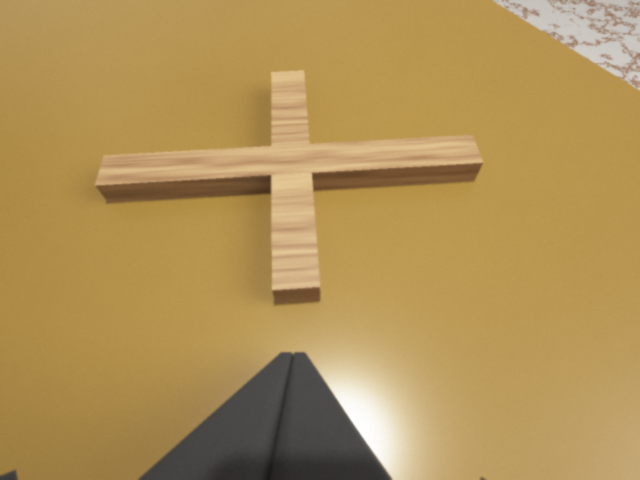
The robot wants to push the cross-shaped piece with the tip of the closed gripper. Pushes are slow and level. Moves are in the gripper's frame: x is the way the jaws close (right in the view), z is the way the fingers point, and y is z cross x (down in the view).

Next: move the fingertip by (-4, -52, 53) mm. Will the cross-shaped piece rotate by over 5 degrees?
No.

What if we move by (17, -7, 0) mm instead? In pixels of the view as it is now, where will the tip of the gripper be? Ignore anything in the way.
(349, 351)
